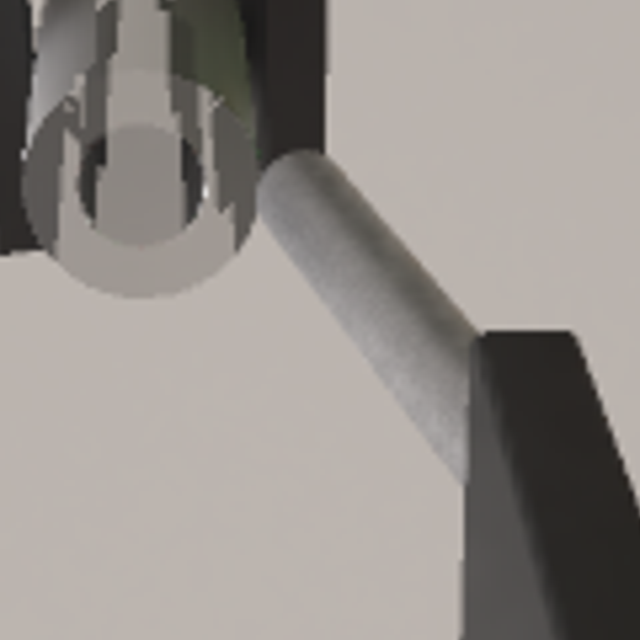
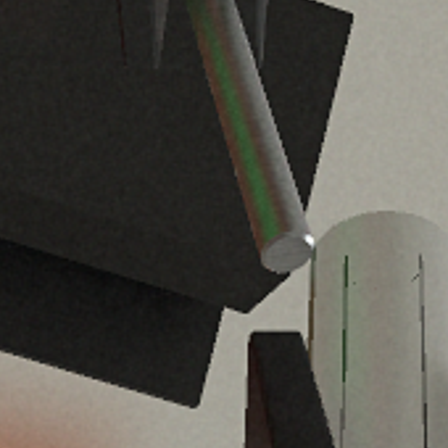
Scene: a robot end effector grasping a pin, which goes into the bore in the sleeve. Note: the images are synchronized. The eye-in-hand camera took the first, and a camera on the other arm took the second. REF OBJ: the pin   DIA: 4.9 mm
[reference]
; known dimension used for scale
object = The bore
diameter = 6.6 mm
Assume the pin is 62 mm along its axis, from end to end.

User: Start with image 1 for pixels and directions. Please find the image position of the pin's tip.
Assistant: (298, 192)
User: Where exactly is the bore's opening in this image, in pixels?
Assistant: (141, 186)
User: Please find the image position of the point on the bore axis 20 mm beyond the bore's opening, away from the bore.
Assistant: (142, 334)
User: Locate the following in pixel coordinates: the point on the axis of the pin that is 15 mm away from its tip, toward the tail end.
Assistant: (392, 309)
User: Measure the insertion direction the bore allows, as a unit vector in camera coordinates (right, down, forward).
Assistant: [-0.02, -0.48, 0.88]
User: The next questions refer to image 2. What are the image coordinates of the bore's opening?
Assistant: (383, 262)
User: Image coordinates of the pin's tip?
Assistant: (288, 254)
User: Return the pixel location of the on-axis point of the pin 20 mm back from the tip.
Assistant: (244, 113)
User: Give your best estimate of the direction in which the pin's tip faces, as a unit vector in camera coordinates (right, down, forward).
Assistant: [0.14, 0.77, -0.62]
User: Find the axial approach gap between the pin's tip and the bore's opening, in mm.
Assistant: 1
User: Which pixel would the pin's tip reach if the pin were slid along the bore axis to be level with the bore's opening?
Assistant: (288, 262)
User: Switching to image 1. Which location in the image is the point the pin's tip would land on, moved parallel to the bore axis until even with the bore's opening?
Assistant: (297, 186)
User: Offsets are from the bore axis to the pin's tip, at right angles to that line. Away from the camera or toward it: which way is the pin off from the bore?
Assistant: away
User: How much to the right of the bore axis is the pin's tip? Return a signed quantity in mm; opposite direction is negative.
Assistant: 8
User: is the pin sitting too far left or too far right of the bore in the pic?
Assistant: too far right
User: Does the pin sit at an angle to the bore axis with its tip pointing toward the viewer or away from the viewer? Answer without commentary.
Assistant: Toward
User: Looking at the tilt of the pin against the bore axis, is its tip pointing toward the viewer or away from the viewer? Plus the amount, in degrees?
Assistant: 4 deg toward
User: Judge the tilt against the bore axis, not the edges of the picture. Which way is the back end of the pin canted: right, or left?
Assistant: It's canted right.
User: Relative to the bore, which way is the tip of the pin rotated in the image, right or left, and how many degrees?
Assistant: Left, 14 degrees
